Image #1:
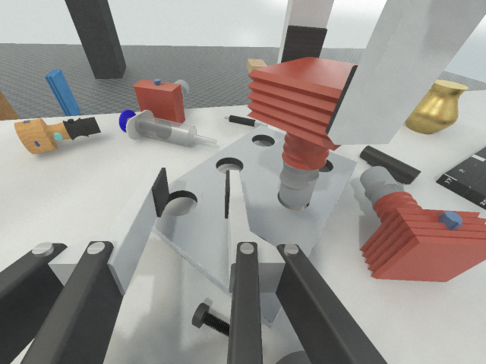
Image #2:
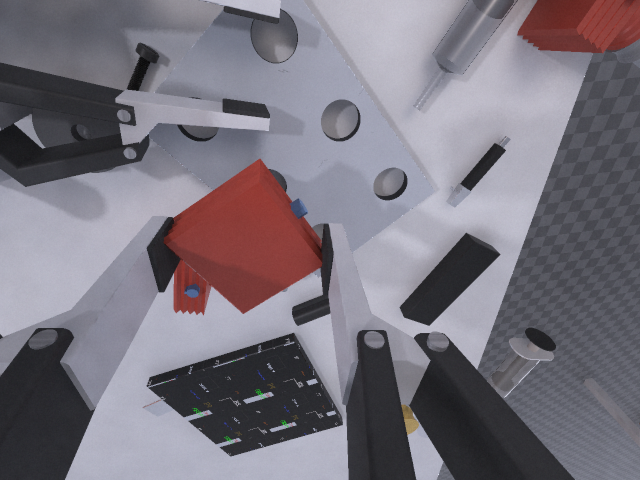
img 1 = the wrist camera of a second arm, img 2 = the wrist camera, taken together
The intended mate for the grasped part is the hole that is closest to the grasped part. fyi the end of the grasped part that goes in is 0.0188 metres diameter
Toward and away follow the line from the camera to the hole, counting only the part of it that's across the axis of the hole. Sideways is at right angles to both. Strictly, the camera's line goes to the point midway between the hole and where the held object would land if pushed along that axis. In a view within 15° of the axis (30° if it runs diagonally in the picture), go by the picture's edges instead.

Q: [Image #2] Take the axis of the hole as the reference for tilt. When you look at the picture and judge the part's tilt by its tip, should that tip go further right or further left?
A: The tip should go further right.

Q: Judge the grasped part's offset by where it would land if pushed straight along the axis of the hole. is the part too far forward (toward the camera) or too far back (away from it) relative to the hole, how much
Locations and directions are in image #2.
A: too far forward, 3.3 mm

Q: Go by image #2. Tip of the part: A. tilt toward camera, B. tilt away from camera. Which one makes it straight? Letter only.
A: A

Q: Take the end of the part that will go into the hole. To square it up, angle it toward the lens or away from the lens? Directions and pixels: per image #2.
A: Toward the lens

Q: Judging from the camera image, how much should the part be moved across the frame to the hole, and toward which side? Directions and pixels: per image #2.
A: 7.7 mm toward the right
